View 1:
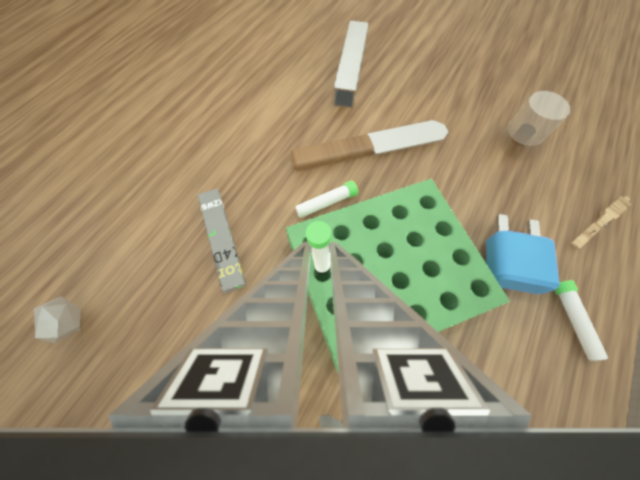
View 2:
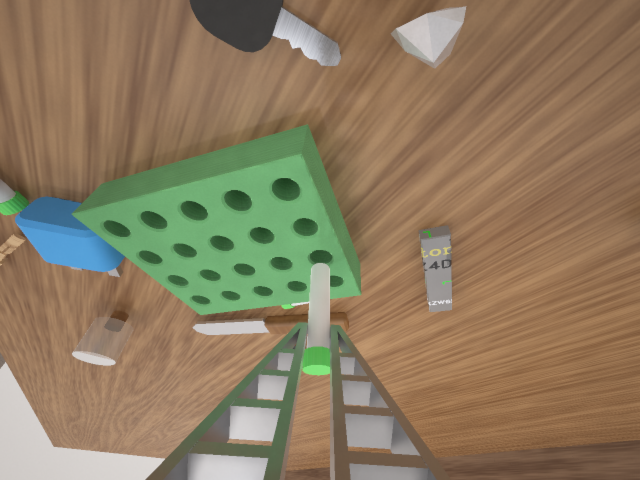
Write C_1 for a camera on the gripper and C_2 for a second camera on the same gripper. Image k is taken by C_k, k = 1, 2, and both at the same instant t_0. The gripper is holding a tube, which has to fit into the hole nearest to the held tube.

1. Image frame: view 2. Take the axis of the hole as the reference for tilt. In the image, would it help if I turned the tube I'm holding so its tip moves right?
Yes
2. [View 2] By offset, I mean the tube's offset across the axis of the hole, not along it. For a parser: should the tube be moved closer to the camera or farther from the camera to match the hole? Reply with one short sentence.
It should be moved closer to the camera.
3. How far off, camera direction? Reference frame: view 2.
4.0 mm too far from the camera.
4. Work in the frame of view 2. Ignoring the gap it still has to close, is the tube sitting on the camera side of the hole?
No
